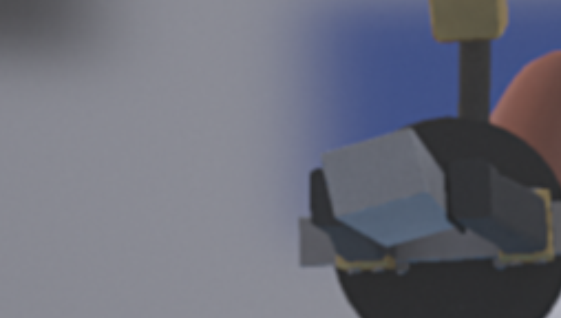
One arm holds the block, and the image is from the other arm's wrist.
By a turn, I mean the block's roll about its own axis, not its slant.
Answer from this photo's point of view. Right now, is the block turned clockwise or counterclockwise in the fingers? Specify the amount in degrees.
Counterclockwise, 13°
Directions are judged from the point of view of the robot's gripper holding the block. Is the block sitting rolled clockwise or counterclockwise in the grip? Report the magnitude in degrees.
Clockwise, 13°
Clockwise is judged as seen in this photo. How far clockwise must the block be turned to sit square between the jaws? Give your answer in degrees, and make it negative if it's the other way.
13
